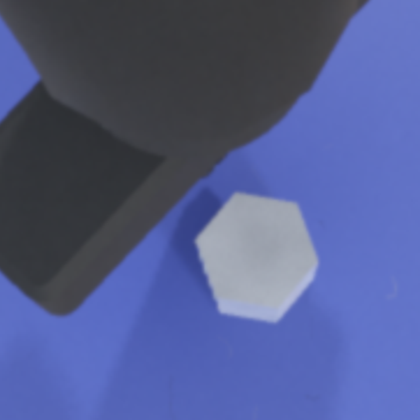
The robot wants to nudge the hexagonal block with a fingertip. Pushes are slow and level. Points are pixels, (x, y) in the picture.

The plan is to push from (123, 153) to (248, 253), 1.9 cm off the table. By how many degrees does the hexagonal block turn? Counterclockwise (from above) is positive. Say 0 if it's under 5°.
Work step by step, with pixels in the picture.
In the picture, it goes mostly right.
The center of mass is at (256, 260).
The push's line passes through the center of mass.
Pushing right, through the center of mass, slides it with almost no turn.
Answer: 0
